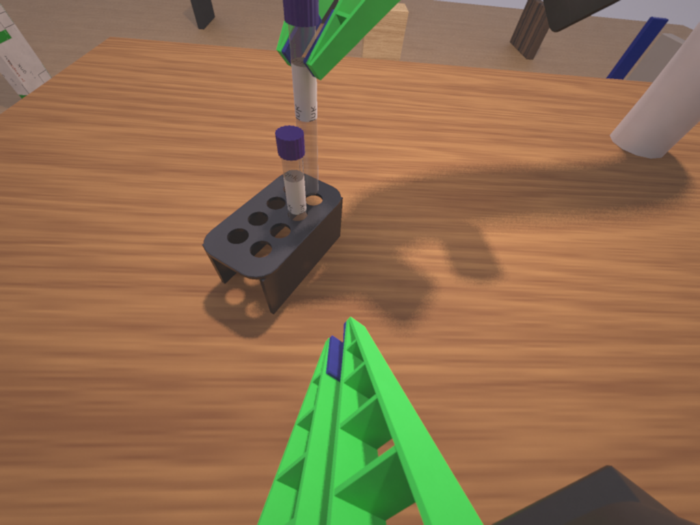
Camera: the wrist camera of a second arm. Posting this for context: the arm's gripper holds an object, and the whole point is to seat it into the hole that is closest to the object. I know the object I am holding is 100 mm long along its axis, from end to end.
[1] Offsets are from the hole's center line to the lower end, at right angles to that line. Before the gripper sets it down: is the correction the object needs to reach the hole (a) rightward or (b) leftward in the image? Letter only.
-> a
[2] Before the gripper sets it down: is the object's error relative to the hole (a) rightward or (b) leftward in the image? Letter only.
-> b
